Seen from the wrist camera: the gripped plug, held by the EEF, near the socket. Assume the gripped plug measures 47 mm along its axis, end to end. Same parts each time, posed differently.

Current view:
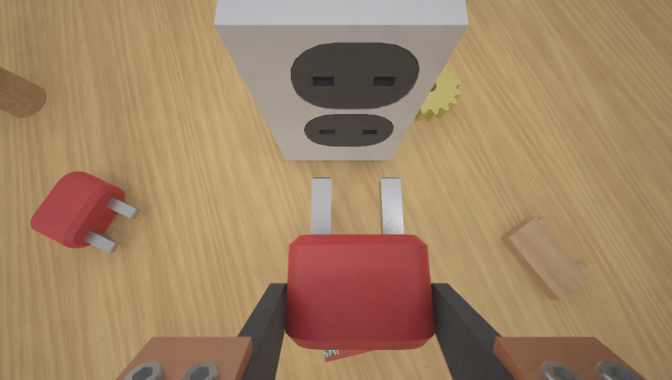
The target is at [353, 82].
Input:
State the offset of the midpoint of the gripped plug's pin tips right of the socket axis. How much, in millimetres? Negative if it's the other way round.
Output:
0.0
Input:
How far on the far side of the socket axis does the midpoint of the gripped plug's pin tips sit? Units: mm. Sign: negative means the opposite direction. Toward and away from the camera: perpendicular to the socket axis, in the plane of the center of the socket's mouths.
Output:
0.0
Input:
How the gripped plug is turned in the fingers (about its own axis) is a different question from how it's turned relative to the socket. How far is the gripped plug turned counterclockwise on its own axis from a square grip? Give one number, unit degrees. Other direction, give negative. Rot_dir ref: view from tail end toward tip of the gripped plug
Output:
0
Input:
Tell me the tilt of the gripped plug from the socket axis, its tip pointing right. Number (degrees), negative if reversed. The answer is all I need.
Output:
0
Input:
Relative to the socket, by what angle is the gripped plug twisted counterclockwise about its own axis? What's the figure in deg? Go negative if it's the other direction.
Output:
0
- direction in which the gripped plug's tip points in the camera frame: [0.00, -0.97, 0.24]
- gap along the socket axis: 36.3 mm

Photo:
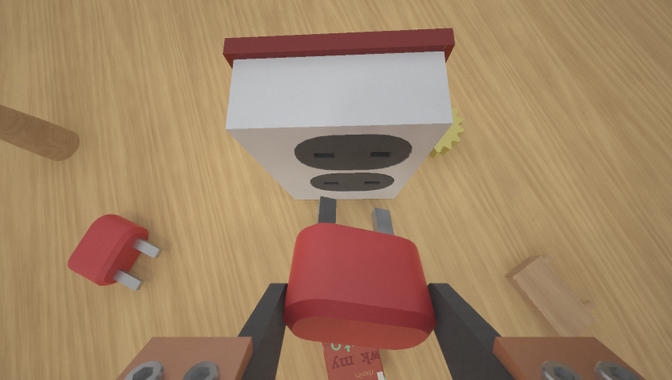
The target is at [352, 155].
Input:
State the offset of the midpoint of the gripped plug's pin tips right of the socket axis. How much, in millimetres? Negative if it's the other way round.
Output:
0.4
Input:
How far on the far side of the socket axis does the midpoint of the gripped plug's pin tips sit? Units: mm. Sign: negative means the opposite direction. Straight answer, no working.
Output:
6.2
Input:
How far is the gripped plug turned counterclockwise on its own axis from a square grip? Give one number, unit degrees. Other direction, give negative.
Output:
-15
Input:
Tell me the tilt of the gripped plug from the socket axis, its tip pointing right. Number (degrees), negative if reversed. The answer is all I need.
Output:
-1
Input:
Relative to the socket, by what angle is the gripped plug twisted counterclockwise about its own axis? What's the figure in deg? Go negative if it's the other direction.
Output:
-18
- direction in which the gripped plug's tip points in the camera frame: [0.02, -0.67, 0.74]
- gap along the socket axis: 18.8 mm

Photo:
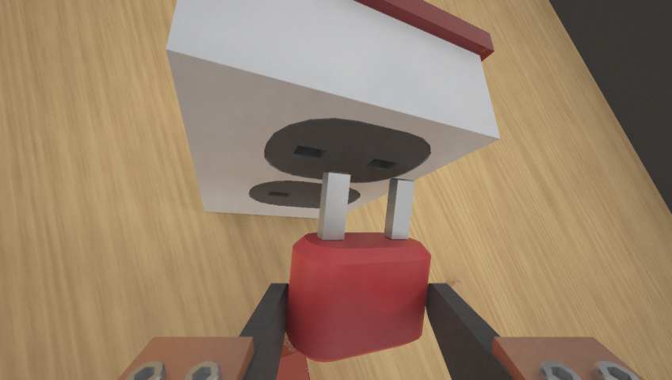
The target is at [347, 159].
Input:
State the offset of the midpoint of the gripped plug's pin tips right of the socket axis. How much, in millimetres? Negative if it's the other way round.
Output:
6.5
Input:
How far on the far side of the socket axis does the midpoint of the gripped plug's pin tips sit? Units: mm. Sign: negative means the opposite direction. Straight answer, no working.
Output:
4.0
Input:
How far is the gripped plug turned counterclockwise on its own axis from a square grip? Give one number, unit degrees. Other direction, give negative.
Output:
-24
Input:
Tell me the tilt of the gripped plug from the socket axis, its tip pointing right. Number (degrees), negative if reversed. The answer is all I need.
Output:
9
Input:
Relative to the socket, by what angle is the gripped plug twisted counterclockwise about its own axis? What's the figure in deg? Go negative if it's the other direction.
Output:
-1
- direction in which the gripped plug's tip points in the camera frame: [0.10, -0.99, -0.05]
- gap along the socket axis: 3.7 mm

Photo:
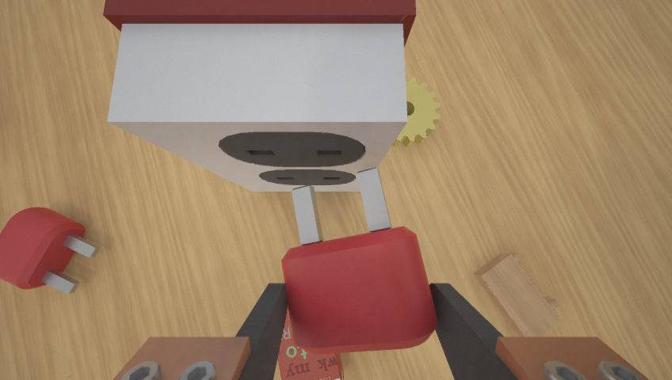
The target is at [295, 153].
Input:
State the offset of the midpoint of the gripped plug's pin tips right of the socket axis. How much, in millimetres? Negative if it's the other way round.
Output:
12.4
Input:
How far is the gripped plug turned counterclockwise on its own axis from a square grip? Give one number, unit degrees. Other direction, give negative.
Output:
18
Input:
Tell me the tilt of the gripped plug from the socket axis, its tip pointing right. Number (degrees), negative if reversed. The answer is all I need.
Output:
-11
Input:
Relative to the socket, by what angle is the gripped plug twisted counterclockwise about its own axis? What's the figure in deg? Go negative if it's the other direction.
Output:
18
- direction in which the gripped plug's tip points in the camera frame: [-0.19, -0.97, 0.17]
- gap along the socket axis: 8.5 mm

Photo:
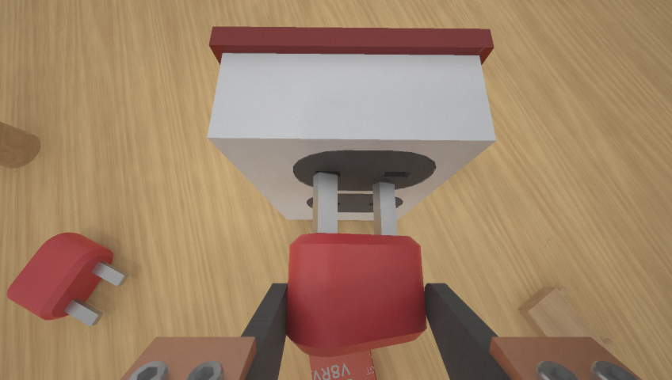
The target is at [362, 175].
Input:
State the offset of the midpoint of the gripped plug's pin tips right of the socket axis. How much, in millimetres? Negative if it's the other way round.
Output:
-2.1
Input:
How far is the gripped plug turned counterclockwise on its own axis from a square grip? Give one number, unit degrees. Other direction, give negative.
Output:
-27
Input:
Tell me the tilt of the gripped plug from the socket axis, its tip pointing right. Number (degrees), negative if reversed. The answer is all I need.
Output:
0
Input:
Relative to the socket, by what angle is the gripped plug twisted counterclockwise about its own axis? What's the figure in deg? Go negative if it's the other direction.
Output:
-27
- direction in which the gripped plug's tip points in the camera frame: [0.00, -0.97, 0.24]
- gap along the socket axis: 1.3 mm

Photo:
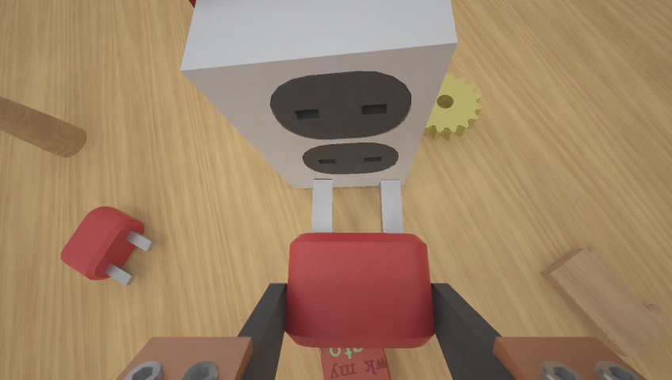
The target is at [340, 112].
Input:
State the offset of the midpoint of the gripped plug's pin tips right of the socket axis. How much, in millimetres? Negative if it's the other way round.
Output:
5.0
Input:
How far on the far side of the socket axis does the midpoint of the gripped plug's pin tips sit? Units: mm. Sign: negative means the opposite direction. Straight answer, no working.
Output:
7.9
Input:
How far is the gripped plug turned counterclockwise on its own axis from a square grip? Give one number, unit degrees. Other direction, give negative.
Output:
0
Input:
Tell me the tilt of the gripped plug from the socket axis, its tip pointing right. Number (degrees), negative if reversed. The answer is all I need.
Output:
0
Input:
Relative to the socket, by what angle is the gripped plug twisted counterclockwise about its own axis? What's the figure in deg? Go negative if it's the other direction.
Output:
-8
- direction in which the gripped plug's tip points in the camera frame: [0.01, -0.96, 0.30]
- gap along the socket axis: 20.9 mm

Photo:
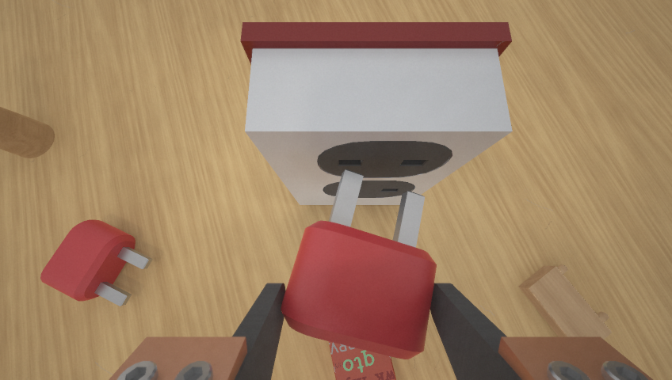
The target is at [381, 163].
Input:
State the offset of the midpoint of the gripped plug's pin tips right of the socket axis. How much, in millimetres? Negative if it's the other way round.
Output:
0.4
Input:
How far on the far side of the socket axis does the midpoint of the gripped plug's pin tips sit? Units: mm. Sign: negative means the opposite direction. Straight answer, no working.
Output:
-2.2
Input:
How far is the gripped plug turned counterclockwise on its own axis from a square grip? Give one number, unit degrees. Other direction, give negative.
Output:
-13
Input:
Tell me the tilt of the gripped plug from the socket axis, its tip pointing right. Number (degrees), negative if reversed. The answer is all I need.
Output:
14
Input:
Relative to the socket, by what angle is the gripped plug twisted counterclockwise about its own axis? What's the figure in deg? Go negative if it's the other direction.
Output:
-12
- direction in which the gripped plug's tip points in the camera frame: [0.26, -0.92, 0.28]
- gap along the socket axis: 8.1 mm

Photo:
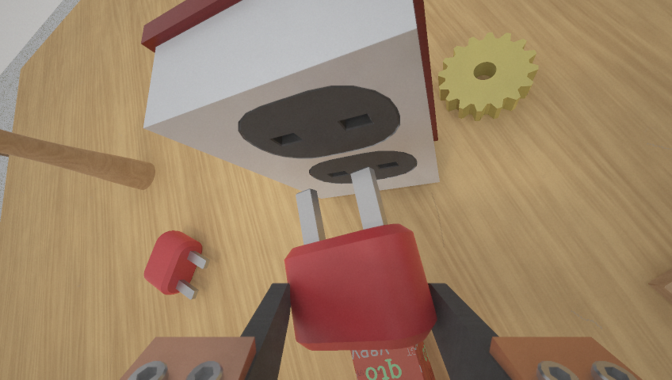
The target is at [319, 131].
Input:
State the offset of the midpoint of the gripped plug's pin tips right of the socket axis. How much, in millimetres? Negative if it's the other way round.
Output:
3.3
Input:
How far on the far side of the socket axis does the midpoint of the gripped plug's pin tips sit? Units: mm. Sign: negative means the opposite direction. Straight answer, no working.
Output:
14.0
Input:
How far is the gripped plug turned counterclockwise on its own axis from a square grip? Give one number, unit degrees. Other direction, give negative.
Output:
31
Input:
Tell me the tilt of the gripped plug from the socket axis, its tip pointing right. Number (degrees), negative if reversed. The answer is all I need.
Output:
-9
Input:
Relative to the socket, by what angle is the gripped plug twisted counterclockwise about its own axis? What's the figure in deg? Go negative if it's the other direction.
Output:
7
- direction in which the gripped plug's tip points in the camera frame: [-0.20, -0.95, 0.26]
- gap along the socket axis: 10.8 mm
